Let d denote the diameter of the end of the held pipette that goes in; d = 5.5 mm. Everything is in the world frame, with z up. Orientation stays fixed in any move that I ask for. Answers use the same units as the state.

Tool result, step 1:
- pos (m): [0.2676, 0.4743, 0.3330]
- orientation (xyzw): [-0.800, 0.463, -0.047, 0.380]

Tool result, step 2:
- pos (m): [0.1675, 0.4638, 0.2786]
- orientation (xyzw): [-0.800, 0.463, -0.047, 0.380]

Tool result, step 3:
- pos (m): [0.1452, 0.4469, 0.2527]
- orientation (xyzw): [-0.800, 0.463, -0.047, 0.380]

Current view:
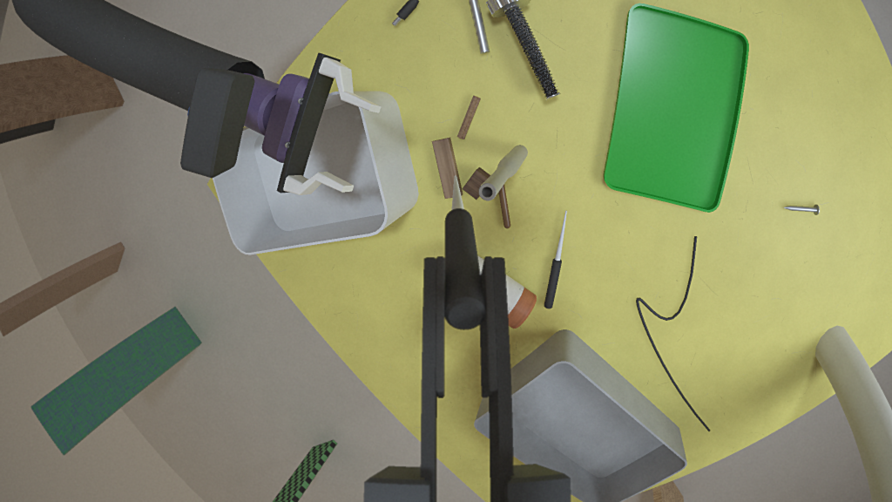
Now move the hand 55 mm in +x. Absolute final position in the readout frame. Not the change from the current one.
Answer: [0.2002, 0.4469, 0.2527]

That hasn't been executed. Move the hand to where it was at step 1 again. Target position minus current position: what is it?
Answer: [0.1224, 0.0274, 0.0803]
